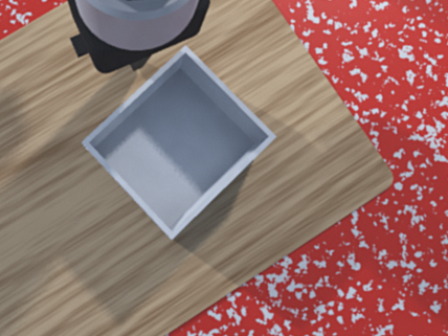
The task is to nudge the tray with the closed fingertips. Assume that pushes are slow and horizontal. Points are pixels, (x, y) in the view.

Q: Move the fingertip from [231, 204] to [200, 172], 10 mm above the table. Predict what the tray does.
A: It slides along with almost no turn.
